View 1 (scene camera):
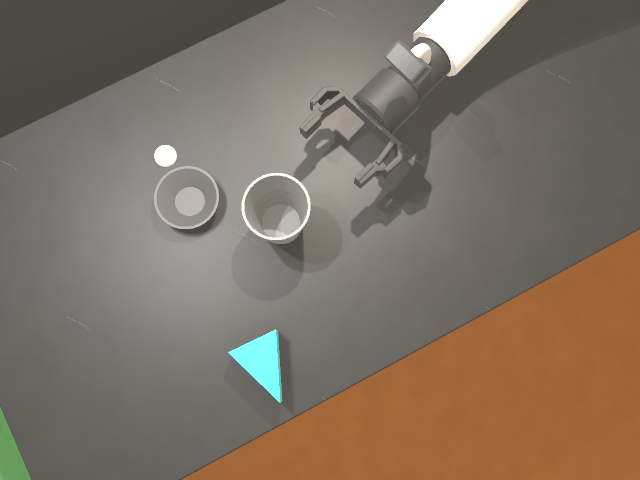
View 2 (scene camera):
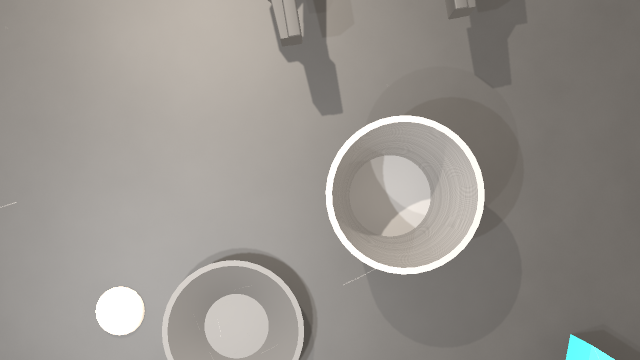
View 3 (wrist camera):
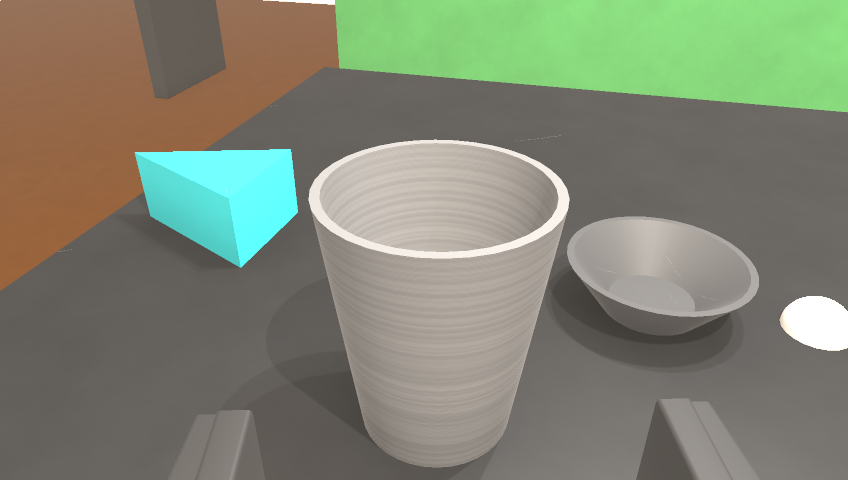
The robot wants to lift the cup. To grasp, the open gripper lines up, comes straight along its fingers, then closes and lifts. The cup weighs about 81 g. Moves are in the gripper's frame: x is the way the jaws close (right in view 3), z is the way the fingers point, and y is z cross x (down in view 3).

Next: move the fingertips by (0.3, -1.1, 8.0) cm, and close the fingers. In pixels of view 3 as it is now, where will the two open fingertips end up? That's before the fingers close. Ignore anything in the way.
(309, 226) and (577, 222)

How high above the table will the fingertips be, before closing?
9.7 cm

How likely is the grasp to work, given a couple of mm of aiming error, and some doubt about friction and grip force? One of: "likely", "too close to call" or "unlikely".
likely
